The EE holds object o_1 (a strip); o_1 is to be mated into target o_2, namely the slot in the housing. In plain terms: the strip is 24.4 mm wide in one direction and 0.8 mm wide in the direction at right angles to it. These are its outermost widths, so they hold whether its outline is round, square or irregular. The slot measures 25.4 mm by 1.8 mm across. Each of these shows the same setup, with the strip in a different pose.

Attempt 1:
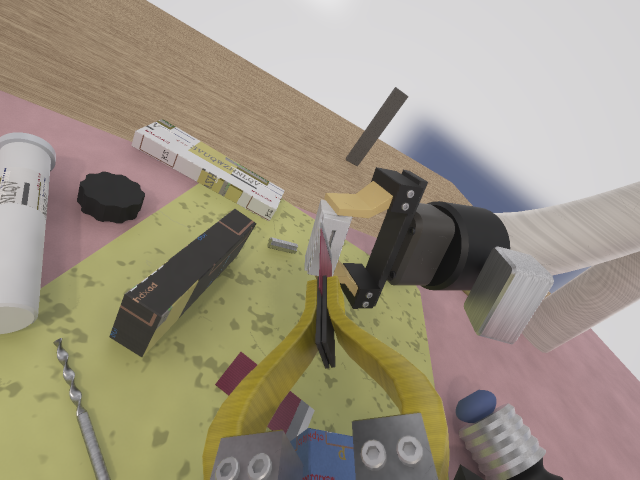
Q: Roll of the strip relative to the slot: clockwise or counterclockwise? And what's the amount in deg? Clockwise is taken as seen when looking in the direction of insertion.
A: counterclockwise, 29°
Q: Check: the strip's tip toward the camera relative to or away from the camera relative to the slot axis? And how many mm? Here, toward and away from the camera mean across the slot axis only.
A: toward, 8.6 mm
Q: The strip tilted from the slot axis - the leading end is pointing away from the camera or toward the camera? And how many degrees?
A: toward, 4°

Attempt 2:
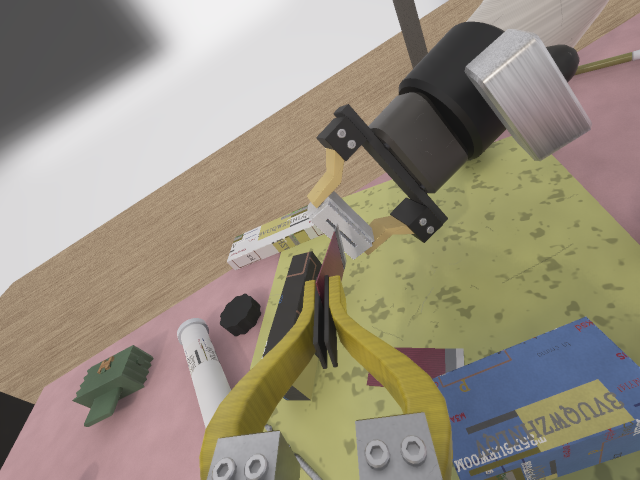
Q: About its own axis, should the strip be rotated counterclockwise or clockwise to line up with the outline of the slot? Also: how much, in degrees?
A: counterclockwise, 31°
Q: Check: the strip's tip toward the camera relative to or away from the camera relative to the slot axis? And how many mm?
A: toward, 0.3 mm
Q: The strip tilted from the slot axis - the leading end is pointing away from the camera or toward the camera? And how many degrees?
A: away, 4°

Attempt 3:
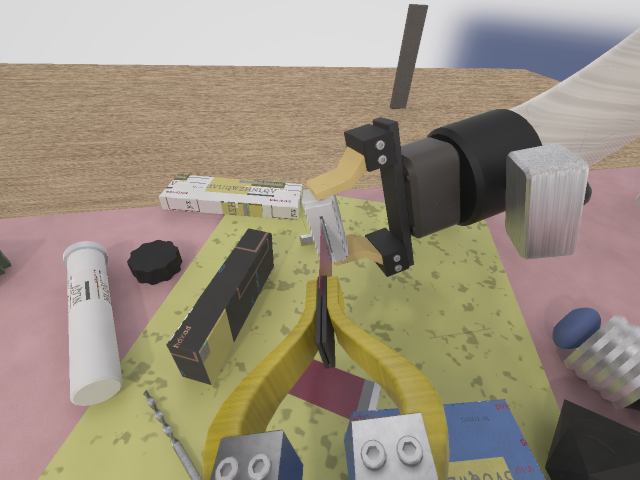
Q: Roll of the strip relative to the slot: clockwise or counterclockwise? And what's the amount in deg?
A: 0°
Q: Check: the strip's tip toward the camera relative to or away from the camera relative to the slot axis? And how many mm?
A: 0.0 mm
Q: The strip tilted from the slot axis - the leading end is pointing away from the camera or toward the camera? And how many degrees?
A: 0°

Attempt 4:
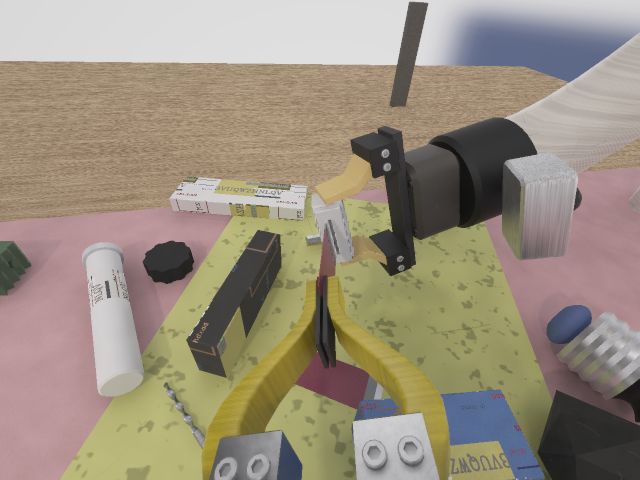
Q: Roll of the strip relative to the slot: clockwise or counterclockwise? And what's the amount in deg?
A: 0°
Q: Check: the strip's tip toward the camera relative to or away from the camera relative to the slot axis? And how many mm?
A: toward, 6.7 mm
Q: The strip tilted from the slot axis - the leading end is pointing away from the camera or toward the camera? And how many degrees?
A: away, 2°

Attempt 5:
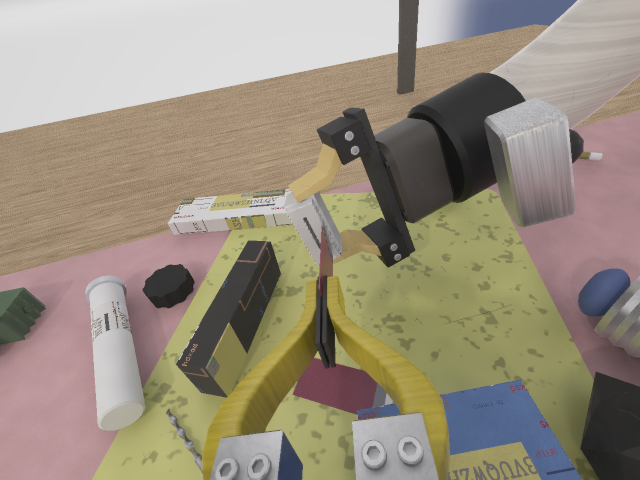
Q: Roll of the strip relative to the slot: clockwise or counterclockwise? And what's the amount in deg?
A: clockwise, 11°
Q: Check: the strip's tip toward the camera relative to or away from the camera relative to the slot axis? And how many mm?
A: toward, 1.0 mm
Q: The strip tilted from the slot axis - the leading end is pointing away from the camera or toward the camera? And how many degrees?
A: toward, 2°

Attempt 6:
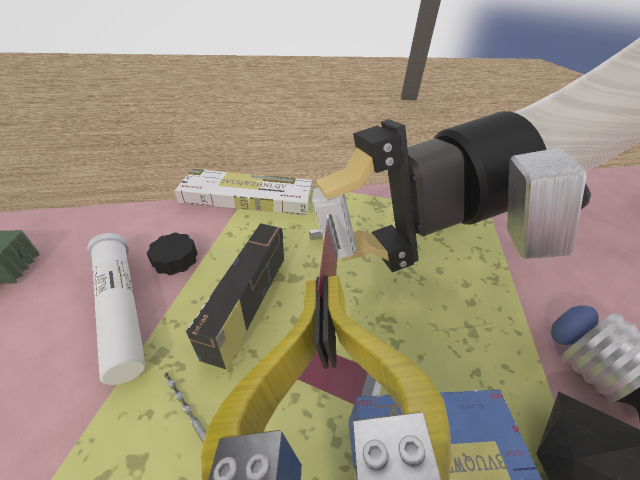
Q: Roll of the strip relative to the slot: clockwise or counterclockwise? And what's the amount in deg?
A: 0°
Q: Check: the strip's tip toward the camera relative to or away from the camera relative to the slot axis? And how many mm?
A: toward, 7.0 mm
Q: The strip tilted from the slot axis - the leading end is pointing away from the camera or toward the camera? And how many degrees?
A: toward, 2°
